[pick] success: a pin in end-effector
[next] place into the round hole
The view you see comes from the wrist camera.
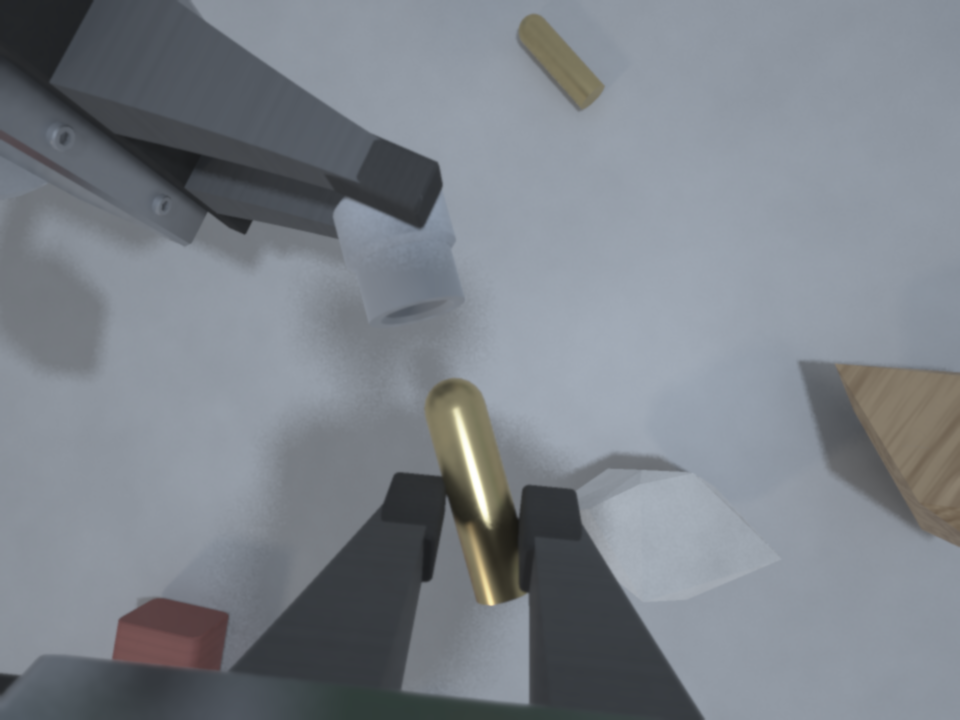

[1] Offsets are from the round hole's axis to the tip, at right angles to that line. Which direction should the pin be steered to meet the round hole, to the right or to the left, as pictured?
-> It should be steered to the left.
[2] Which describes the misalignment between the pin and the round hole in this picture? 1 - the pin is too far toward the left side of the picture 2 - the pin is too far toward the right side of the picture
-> 2
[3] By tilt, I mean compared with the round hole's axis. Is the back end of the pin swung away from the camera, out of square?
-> Yes
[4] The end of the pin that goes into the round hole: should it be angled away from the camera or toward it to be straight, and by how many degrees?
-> Away from the camera, 4°
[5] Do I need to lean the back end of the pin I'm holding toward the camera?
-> Yes.
